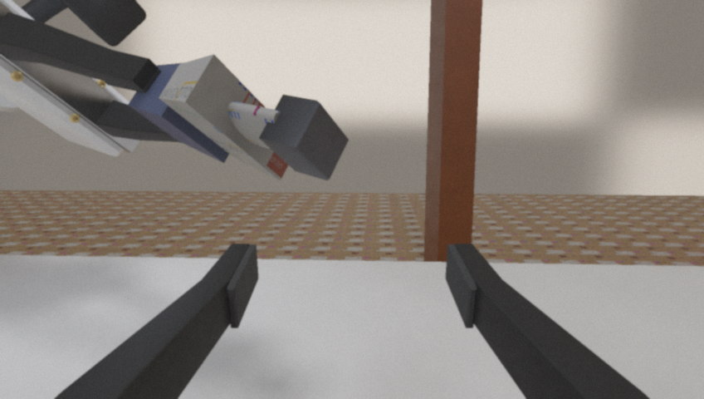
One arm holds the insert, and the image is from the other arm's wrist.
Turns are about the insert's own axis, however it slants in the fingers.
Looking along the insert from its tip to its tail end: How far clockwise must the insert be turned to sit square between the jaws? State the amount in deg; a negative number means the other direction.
4.4
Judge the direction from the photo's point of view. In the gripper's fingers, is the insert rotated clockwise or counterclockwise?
Counterclockwise
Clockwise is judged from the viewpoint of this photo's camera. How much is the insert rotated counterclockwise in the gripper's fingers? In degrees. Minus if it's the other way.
4.4
